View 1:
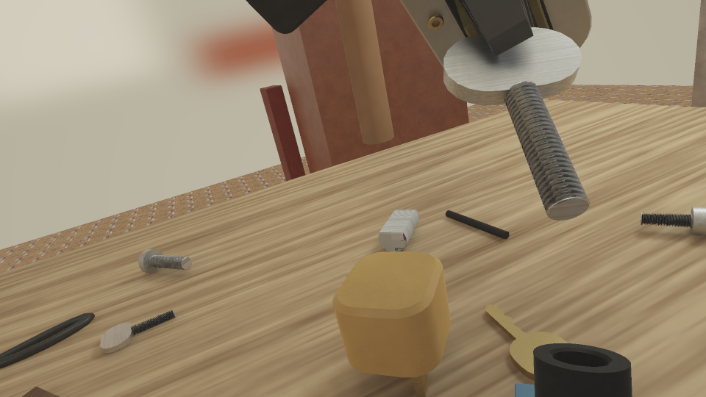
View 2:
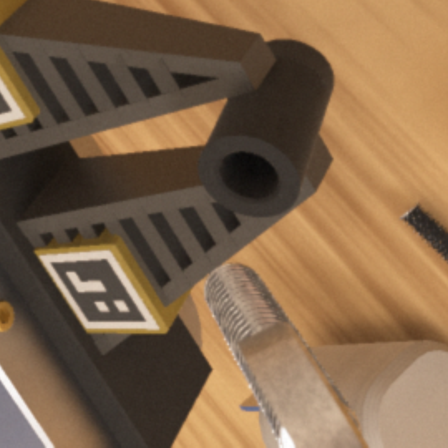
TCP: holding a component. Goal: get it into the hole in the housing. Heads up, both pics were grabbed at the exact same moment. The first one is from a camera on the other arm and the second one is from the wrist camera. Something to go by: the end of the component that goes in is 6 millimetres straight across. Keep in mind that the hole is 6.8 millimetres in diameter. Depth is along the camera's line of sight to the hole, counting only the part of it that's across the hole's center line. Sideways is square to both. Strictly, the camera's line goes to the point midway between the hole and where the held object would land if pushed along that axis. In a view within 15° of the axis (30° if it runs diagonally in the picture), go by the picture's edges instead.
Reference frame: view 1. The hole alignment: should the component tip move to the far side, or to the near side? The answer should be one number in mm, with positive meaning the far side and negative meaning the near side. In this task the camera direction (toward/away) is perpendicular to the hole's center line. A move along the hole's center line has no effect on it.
-3

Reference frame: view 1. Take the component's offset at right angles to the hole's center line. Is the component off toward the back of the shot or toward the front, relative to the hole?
Toward the back

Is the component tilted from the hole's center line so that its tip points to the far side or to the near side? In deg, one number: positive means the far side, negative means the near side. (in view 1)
-30

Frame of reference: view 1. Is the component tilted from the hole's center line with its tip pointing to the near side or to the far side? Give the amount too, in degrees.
30 deg to the near side

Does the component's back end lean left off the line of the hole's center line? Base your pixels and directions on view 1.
yes

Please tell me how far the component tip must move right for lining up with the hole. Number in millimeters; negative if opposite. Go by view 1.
+1

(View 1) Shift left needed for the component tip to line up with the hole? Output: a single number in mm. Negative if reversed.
-1
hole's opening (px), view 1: (579, 356)
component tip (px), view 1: (568, 210)
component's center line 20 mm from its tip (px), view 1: (529, 115)
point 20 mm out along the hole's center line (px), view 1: (574, 209)
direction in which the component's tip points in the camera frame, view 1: [0.04, 0.82, -0.57]
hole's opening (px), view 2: (247, 177)
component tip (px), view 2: (233, 289)
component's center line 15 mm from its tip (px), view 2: (277, 364)
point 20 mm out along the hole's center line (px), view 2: (201, 291)
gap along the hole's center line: 20 mm
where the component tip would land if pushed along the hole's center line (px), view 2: (275, 174)
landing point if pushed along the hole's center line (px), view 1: (573, 348)

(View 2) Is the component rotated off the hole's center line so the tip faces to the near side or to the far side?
far side

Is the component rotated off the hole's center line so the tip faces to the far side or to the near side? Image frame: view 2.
far side
